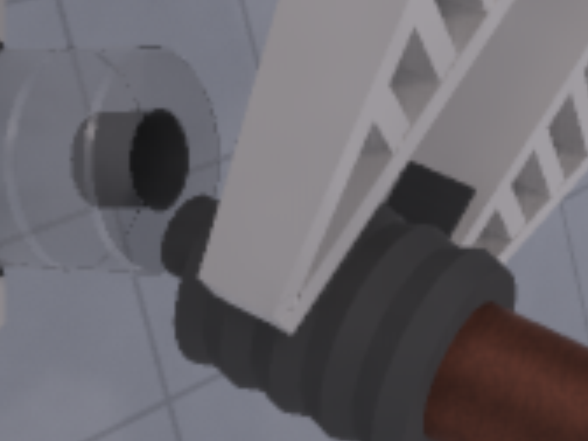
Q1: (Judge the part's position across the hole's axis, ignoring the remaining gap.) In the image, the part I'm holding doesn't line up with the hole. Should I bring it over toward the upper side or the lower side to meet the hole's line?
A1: upper
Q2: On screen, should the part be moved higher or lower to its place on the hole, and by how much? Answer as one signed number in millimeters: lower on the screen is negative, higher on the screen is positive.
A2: +5.3 mm
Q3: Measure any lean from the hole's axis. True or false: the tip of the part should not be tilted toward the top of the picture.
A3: True
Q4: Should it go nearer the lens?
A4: Yes
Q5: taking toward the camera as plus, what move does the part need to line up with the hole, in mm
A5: +0.9 mm
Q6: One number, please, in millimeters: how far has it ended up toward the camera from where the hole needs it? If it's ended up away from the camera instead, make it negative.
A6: -0.9 mm
